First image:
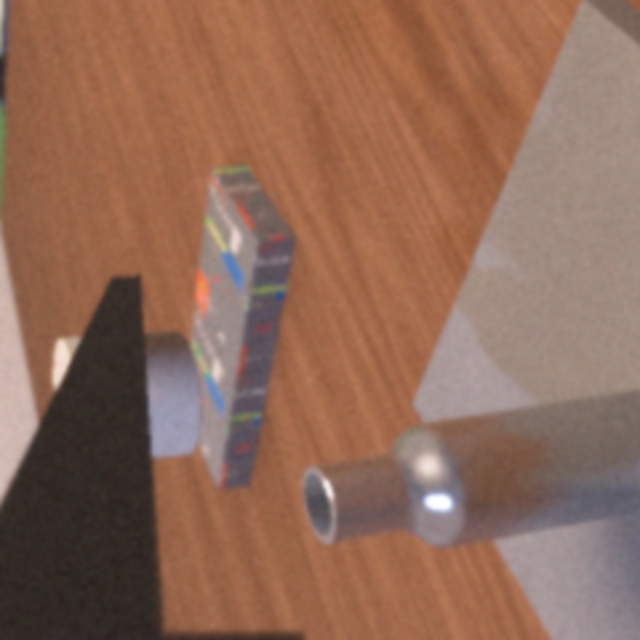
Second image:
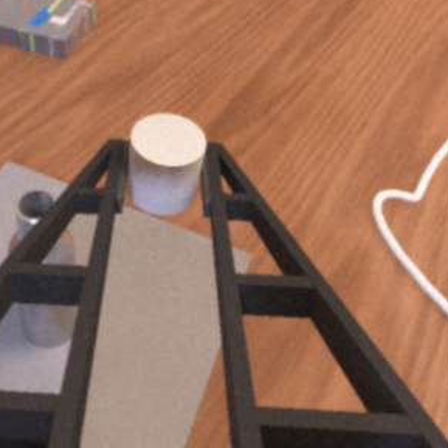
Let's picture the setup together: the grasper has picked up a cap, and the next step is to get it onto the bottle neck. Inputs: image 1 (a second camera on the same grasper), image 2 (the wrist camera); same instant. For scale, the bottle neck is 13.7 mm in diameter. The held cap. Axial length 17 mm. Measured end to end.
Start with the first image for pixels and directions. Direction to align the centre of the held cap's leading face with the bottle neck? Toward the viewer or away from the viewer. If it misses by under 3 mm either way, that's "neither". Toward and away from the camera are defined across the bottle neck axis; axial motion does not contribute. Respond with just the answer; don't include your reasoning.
away
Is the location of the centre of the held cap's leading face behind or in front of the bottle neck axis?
in front
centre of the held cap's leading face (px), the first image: (182, 391)
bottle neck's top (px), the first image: (317, 504)
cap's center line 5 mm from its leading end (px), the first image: (149, 394)
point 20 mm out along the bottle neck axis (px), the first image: (213, 523)
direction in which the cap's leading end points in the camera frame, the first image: [0.98, -0.05, 0.19]
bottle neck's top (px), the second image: (36, 204)
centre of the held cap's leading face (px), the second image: (160, 188)
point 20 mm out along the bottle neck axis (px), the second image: (30, 159)
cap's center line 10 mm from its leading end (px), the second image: (165, 160)
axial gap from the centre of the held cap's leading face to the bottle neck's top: 31.6 mm
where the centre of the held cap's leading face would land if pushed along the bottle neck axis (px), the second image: (154, 261)
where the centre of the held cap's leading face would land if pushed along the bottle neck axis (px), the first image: (381, 362)
